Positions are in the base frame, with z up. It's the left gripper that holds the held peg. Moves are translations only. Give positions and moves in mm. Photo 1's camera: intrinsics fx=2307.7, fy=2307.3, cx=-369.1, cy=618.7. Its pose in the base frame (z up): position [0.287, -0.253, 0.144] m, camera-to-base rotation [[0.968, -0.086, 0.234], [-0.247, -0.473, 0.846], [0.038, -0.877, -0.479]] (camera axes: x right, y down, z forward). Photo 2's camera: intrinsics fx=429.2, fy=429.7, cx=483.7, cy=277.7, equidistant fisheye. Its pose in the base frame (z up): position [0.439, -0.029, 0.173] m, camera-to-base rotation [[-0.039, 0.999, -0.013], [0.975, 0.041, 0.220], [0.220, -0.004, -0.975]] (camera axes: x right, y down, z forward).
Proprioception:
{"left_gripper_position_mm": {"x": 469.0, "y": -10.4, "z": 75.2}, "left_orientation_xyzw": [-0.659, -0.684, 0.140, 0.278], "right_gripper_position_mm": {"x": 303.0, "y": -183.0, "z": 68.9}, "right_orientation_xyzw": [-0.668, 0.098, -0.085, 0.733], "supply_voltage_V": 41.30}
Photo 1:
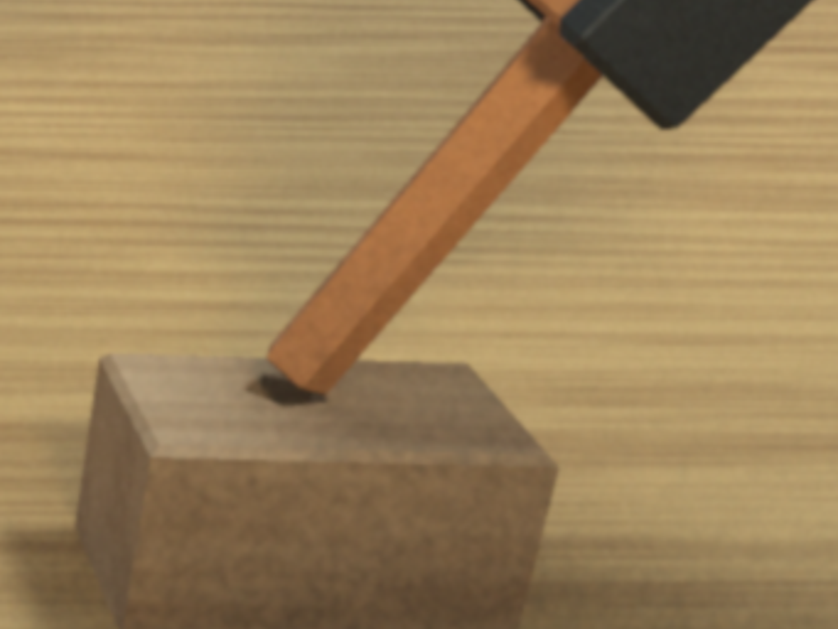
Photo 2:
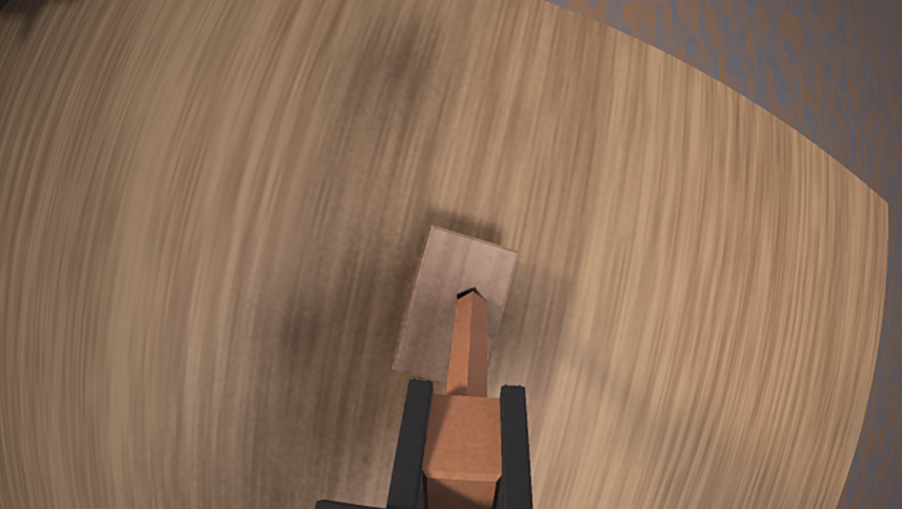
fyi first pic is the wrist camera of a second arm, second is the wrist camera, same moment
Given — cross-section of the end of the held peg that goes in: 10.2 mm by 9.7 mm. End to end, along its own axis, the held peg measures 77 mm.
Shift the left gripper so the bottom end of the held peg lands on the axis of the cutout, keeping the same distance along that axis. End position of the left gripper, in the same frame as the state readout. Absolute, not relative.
{"x": 468.6, "y": -10.3, "z": 75.2}
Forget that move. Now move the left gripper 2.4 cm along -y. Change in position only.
{"x": 0.0, "y": -24.0, "z": 0.0}
